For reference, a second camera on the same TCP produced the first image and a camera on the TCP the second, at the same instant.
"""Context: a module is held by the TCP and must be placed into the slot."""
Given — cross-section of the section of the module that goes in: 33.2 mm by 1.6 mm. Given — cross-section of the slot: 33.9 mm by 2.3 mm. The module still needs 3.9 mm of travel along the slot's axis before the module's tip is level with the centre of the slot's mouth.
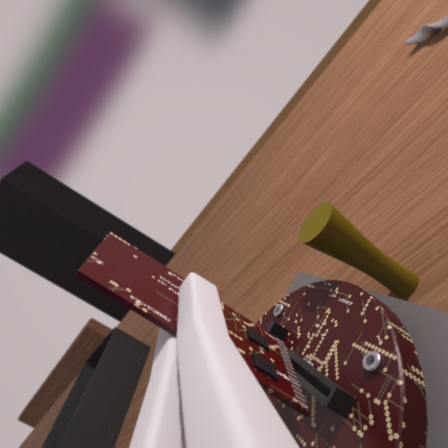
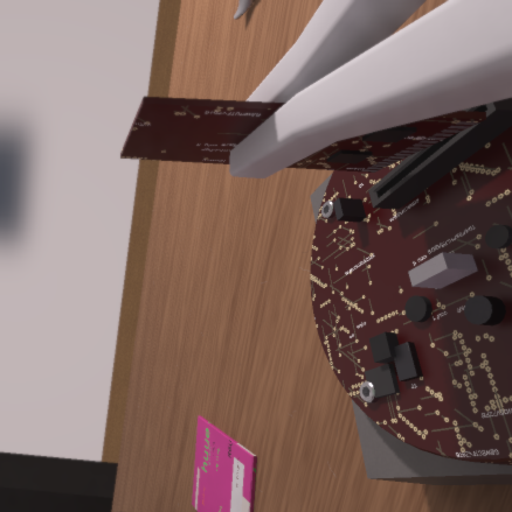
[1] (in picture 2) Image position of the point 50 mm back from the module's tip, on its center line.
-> (210, 135)
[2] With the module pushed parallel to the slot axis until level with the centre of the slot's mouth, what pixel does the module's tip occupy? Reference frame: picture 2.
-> (439, 147)
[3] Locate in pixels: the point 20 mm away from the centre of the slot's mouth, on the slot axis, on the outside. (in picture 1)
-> (248, 339)
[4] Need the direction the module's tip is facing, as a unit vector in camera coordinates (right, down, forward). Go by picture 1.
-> [0.83, 0.55, 0.12]
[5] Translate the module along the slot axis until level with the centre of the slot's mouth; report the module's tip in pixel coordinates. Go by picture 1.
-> (304, 380)
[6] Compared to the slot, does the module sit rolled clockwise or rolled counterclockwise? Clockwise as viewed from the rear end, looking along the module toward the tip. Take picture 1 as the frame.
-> clockwise
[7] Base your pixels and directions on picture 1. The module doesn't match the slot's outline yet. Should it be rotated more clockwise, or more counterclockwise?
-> It should be rotated more counterclockwise.
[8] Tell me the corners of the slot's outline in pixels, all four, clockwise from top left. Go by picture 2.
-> (374, 191), (481, 101), (485, 109), (376, 198)
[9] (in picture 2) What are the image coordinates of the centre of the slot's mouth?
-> (422, 156)
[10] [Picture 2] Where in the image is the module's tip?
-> (422, 146)
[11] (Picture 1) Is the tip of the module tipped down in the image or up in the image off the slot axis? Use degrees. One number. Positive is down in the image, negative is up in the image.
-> +1
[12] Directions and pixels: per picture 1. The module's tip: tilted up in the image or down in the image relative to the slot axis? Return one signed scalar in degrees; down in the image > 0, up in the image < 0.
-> +1
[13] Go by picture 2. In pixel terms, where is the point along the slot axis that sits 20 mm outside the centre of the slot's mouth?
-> (340, 150)
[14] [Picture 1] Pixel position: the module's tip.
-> (294, 374)
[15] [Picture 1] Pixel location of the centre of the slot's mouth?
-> (299, 370)
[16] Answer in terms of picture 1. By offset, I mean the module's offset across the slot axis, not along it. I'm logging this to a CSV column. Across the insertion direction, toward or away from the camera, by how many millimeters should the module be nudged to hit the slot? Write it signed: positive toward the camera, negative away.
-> -4.7
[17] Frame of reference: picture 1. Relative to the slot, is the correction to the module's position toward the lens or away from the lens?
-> Away from the lens
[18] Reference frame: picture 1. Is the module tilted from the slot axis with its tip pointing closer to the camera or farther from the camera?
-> closer
